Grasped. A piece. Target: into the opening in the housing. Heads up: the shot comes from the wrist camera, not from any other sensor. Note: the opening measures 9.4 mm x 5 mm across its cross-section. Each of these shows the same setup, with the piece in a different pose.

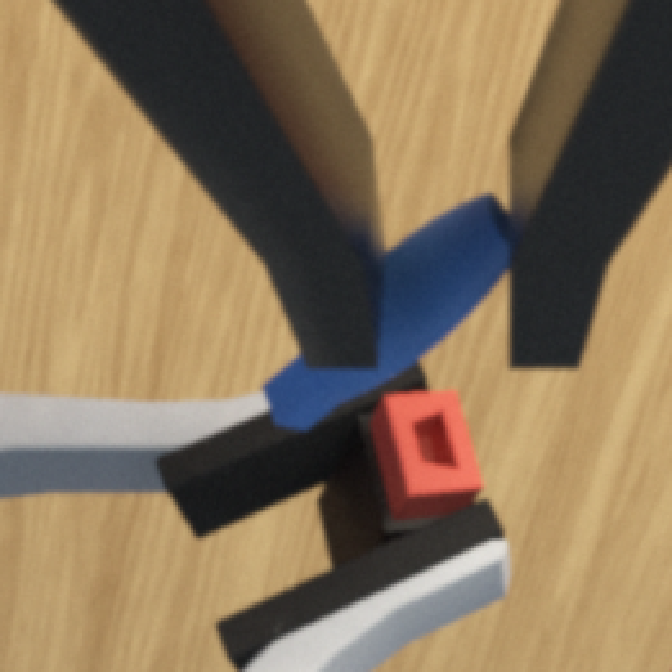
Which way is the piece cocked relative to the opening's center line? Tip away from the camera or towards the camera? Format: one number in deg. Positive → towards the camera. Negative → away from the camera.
10
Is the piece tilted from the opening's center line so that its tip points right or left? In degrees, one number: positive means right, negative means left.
-20
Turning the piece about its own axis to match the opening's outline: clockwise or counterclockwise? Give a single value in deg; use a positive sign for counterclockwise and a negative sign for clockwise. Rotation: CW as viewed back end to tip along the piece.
-14
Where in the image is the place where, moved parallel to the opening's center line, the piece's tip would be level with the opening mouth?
(265, 443)
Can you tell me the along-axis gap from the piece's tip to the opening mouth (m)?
0.0102 m

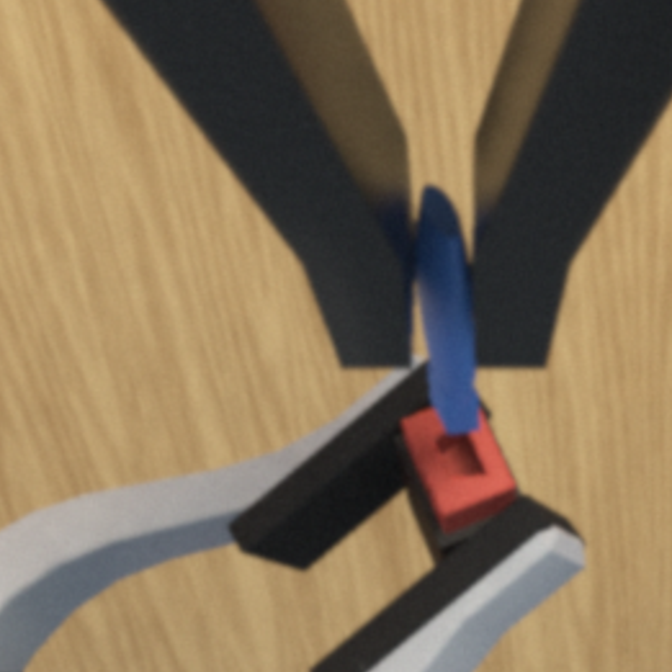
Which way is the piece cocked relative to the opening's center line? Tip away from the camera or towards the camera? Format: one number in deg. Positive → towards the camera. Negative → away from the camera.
5
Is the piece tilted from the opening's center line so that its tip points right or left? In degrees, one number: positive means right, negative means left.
-2
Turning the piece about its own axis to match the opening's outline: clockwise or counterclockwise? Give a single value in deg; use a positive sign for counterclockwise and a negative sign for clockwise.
-2
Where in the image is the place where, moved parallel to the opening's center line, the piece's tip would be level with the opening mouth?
(458, 452)
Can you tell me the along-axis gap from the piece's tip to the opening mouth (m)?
0.0137 m

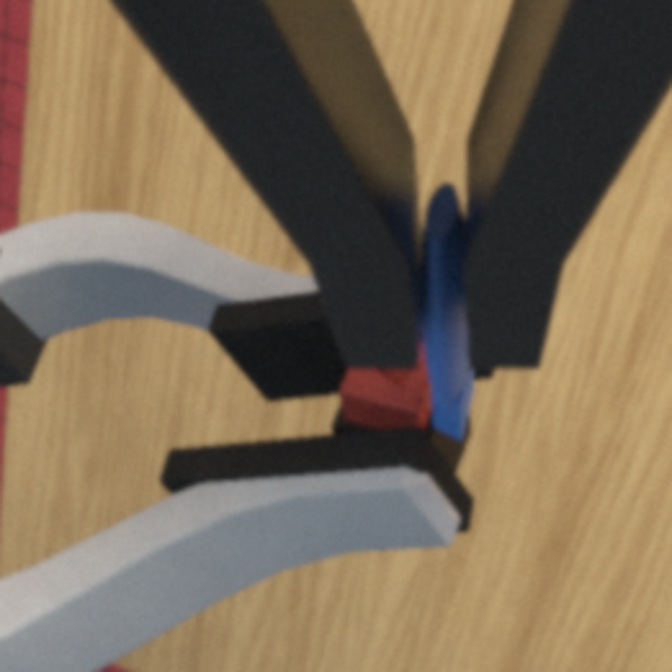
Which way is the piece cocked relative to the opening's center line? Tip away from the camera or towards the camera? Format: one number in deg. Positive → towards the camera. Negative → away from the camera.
0
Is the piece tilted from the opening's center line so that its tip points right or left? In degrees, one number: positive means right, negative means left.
0
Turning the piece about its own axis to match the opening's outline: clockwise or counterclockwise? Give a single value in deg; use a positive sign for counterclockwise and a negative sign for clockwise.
-6
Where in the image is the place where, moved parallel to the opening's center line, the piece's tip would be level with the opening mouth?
(453, 413)
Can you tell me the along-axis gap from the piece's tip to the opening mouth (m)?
0.0002 m

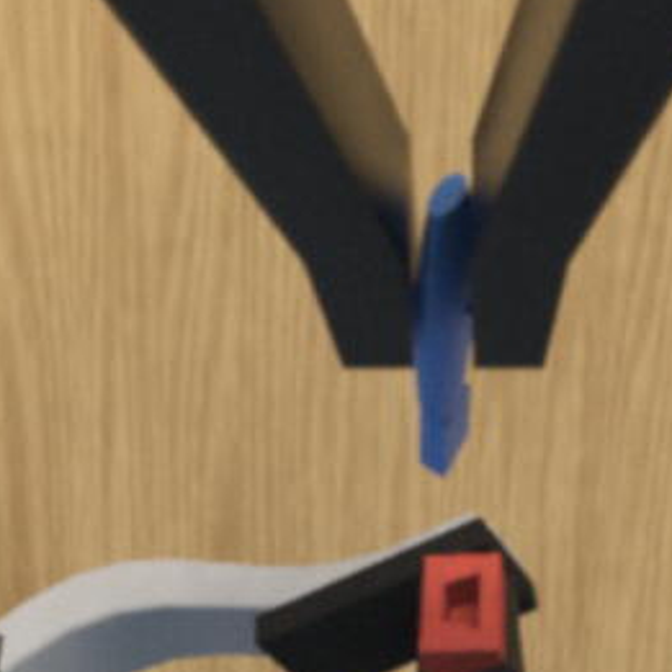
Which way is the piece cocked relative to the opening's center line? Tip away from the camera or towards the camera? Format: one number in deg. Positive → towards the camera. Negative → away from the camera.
-1
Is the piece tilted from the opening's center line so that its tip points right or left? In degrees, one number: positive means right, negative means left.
-7
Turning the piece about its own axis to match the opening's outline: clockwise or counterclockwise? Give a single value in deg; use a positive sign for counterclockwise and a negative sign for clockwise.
20
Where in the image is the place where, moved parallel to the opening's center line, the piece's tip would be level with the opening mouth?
(461, 575)
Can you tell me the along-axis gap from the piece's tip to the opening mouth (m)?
0.0280 m

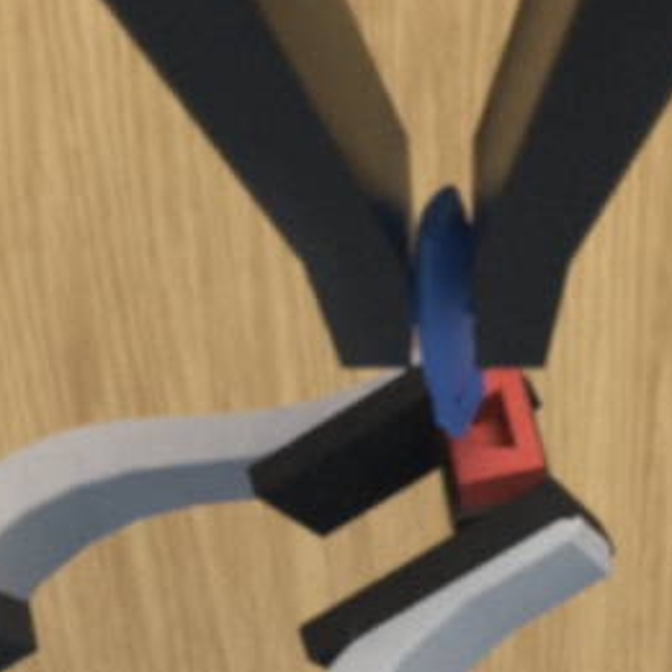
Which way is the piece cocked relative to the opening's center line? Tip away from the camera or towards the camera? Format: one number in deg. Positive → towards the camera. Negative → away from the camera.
0
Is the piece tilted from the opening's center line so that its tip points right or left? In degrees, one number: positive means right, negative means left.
0
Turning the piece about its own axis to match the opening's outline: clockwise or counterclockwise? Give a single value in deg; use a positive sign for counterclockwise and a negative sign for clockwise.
36
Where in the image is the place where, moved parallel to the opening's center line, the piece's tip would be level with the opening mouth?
(460, 414)
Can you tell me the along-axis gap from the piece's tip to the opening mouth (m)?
0.0008 m
